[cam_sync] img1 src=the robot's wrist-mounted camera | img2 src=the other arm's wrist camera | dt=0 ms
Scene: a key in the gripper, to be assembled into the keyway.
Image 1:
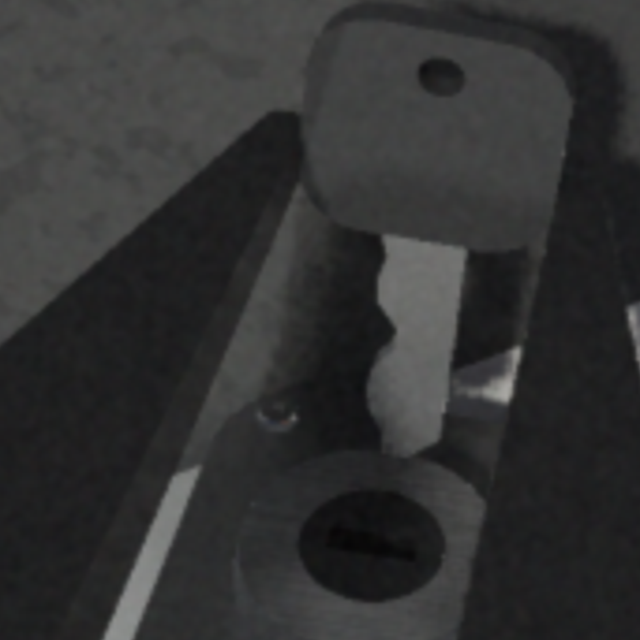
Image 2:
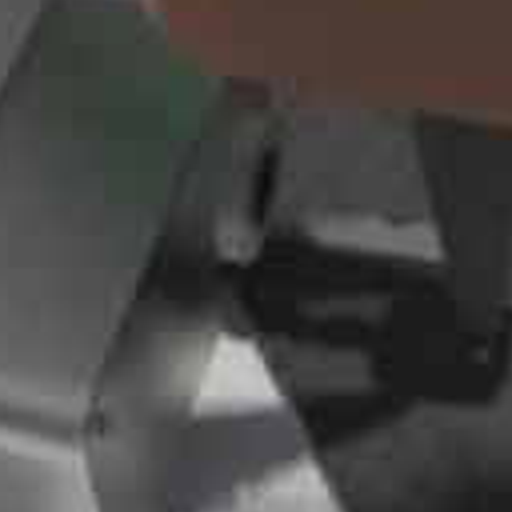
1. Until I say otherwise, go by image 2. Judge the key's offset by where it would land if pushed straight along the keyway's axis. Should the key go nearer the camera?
Yes
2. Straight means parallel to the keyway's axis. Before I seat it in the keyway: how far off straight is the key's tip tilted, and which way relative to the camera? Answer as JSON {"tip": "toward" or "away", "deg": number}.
{"tip": "toward", "deg": 2.3}
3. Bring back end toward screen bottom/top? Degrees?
Toward screen bottom, 2.2°
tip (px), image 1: [396, 447]
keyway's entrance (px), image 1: [372, 544]
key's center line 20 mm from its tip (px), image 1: [416, 294]
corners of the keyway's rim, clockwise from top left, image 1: [331, 526], [419, 540], [414, 562], [325, 547]
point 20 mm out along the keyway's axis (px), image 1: [402, 400]
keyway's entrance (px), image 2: [262, 189]
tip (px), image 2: [305, 221]
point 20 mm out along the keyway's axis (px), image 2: [379, 214]
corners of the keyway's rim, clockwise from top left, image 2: [269, 164], [270, 174], [255, 214], [254, 204]
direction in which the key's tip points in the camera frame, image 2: [-0.97, -0.18, 0.19]
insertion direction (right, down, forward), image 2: [-0.95, -0.21, 0.22]
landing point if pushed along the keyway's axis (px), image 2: [264, 212]
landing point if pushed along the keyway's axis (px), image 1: [386, 497]
